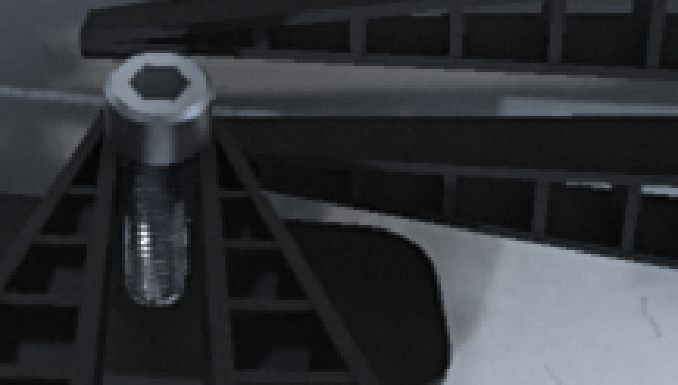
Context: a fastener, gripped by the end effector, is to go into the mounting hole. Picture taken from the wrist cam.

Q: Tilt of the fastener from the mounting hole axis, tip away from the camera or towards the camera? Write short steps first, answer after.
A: Tip at (154, 284)
30 mm back along its center line: (158, 113)
If it were straight, that would be at (174, 91)
The difference has a component of 20.7 px towards the camera
At about 4.6 px/mm, that's 20.7 / 4.6 = 4.5 mm
Its back end leans asin(4.5 / 30) = 9° that way, so its tip points away from the camera
Final answer: Away
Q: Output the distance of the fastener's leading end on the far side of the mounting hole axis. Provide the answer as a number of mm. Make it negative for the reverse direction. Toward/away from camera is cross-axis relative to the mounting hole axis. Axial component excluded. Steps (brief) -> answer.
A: Tip at (154, 284), mounting hole at (146, 300)
Gap along the axis ≈ 2.7 mm
Pushed straight in, it lands at (153, 300)
Its miss has a component of 0.9 px away from the camera
Scale that way ≈ 4.94 px/mm
Offset = 0.9 / 4.94 = 0.2 mm
Final answer: 0.2
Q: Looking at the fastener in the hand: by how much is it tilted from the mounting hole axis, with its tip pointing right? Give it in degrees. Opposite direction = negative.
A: 3
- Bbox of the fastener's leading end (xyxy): [125, 263, 183, 306]
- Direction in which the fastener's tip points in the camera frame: [-0.02, 0.78, 0.62]
